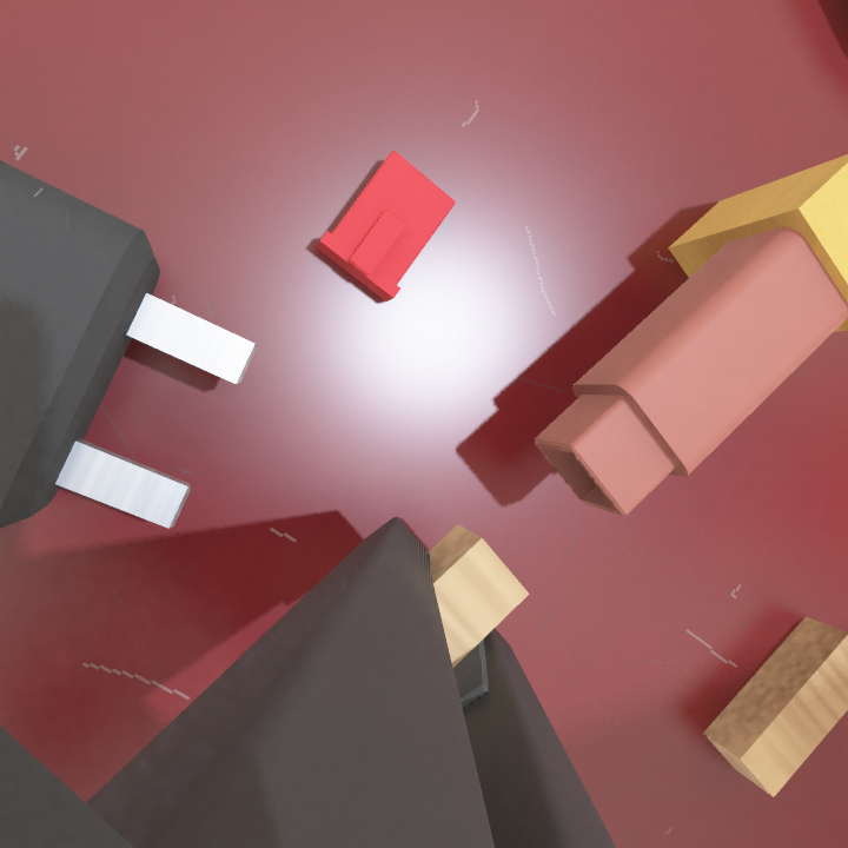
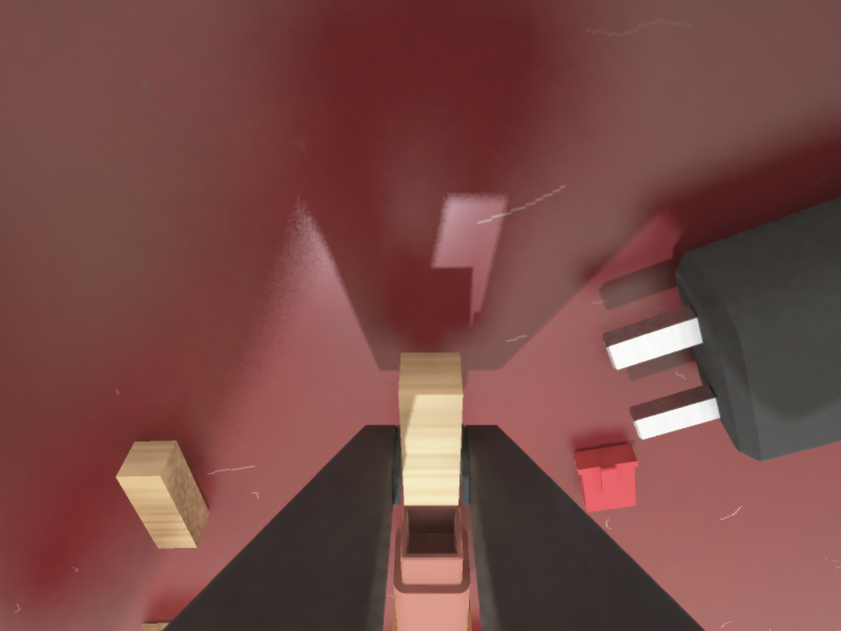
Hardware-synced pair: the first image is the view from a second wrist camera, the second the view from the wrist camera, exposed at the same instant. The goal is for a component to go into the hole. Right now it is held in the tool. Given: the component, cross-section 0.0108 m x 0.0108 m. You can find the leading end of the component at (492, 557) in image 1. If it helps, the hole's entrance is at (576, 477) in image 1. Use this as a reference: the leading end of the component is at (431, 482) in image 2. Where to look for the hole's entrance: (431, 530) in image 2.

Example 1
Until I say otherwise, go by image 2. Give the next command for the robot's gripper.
It's lined up and straight, so push it straight in.
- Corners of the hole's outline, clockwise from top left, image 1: (539, 446), (571, 452), (616, 510), (581, 499)
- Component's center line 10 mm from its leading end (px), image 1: (442, 605)
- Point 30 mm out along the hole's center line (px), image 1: (428, 618)
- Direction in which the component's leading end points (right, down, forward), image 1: [0.73, -0.66, 0.17]
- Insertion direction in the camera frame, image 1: [0.73, -0.66, 0.17]
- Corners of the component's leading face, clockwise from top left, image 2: (406, 462), (456, 461), (458, 505), (404, 505)
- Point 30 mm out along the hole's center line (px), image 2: (430, 442)
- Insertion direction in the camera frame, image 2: [0.02, 0.80, 0.60]
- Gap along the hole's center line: 17.4 mm
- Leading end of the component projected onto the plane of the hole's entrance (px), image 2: (431, 530)
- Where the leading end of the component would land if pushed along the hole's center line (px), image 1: (576, 477)

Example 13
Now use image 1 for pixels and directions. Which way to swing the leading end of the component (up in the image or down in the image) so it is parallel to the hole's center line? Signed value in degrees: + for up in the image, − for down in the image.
0

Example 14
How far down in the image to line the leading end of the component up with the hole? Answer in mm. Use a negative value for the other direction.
0.0
